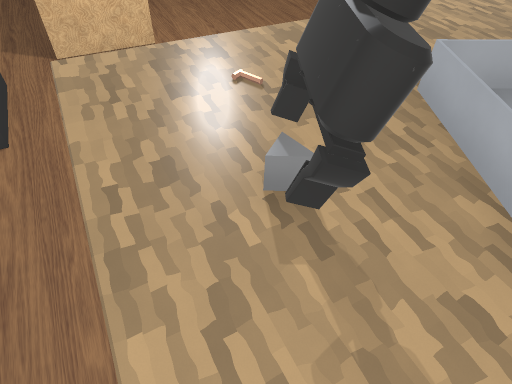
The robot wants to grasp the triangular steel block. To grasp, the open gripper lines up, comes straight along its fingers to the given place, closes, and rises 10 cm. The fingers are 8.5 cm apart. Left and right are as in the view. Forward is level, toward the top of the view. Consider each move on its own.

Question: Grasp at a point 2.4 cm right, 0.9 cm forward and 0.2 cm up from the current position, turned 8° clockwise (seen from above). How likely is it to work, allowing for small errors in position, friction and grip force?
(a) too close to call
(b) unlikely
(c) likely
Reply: b

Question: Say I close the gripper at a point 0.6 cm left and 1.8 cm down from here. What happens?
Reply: It's held firmly, and lifts cleanly.

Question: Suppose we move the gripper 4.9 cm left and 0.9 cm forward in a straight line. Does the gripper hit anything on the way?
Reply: No.
